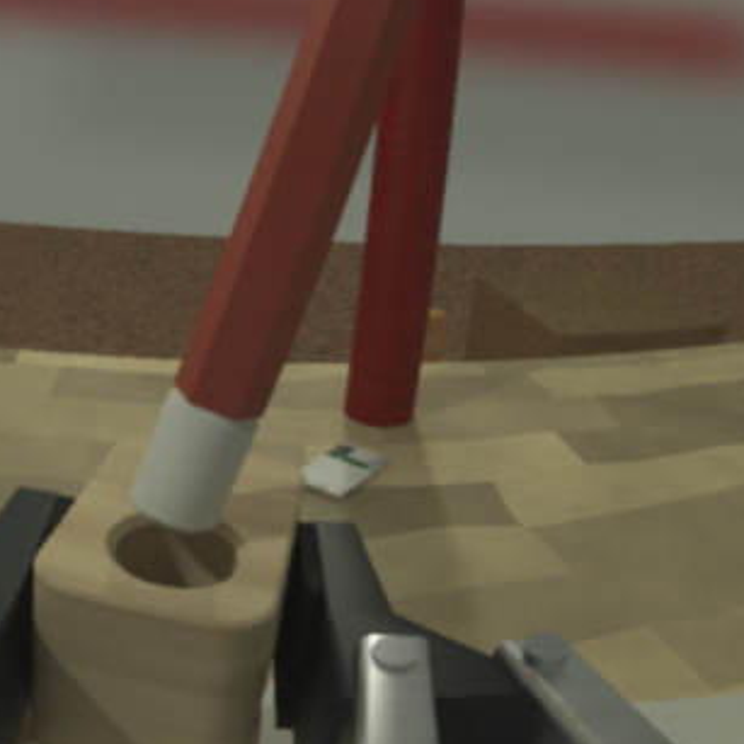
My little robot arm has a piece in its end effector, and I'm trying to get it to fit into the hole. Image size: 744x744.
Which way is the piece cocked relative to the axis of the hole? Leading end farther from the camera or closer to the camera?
closer
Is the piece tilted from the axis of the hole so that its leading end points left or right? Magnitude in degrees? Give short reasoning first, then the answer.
Leading end at (171, 513)
50 mm back along its center line: (339, 78)
If it were straight, that would be at (219, 49)
The difference has a component of 126.1 px right
At about 10.14 px/mm, that's 126.1 / 10.14 = 12.4 mm
Its back end leans asin(12.4 / 50) = 14° that way, so its leading end points left
Answer: 14° left
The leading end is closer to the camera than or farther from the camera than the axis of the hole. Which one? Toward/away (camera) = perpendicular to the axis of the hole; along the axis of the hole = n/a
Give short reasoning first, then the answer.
Leading end at (171, 513), hole at (177, 546)
Gap along the axis ≈ 1.5 mm
Pushed straight in, it lands at (170, 524)
Its miss has a component of 21.0 px farther from the camera
Scale that way ≈ 4.99 px/mm
Offset = 21.0 / 4.99 = 4.2 mm
Answer: farther
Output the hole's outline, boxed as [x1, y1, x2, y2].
[116, 514, 239, 582]
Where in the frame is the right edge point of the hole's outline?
(239, 552)
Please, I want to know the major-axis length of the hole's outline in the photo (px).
124
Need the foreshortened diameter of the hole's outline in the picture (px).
67
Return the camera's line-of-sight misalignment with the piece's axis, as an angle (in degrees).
65
